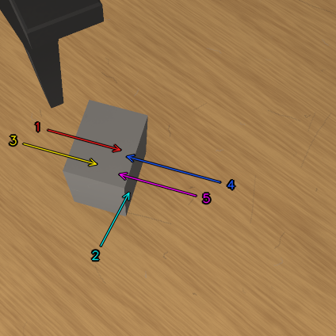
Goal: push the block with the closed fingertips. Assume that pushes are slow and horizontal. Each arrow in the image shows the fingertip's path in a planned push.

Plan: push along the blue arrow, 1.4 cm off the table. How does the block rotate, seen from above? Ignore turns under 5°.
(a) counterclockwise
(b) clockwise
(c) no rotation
a
